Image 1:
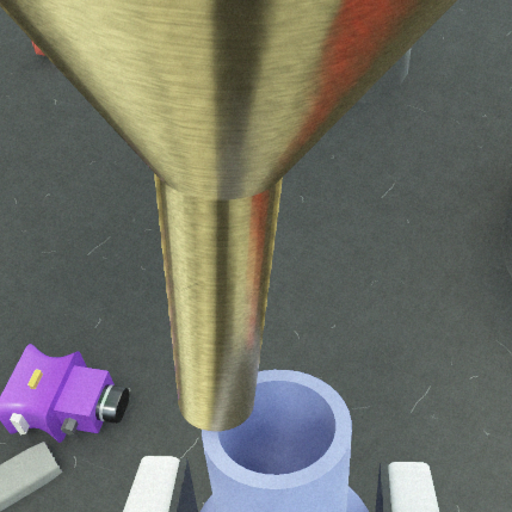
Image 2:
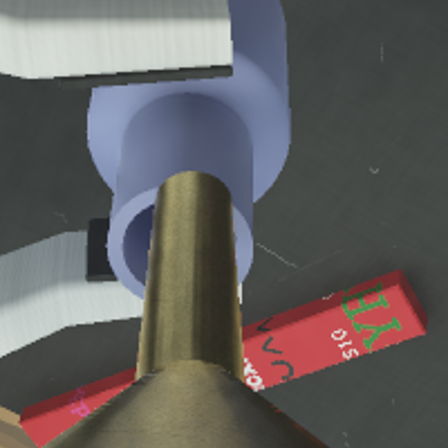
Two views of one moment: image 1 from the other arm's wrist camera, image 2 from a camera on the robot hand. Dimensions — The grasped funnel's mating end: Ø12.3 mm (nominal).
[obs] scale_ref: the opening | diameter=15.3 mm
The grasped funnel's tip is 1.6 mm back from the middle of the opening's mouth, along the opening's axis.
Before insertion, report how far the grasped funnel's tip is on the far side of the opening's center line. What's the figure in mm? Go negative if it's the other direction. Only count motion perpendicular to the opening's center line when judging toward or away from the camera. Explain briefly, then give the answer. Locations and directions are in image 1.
Image 1: tip at (216, 401), opening at (276, 424)
Image 2: tip at (193, 203), opening at (180, 249)
Let g be the gap along the axis, d the offset away from image 1's camera, and s the offset to the right in image 1
s ≈ -7.4 mm
In image 1 it looks 3.5 mm out along the axis: 0.62 g + 0.79 d + 0.05 s = 3.5
In image 2 it looks 1.3 mm across the axis (right is positive): 0.95 d + 0.3 s = 1.3
Solving: g = 1.5 mm, d = 3.7 mm
So: +3.7
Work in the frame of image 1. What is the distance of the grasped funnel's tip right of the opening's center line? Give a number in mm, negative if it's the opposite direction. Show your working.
Tip at (216, 401), opening at (276, 424)
Gap along the axis ≈ 1.6 mm
Pushed straight in, it lands at (217, 409)
Its miss has a component of 56.6 px left
Scale that way ≈ 7.68 px/mm
Offset = 56.6 / 7.68 = 7.4 mm
So: -7.4
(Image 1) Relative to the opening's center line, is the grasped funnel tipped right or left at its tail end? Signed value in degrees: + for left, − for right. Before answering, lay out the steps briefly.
Tip at (216, 401)
30 mm back along its center line: (218, 204)
If it were straight, that would be at (186, 205)
The difference has a component of 32.5 px right
At about 10.16 px/mm, that's 32.5 / 10.16 = 3.2 mm
Its tail end leans asin(3.2 / 30) = 6° that way, so its tip points left
So: -6
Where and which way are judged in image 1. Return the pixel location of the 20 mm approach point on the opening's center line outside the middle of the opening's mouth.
(269, 309)
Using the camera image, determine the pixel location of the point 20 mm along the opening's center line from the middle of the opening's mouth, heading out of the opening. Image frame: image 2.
(173, 342)
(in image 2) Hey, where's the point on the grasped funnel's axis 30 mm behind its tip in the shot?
(190, 371)
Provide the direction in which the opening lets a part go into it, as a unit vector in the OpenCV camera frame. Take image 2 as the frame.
[0.04, -0.66, 0.75]
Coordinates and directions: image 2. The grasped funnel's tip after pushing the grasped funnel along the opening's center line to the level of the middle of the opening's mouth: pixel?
(193, 196)
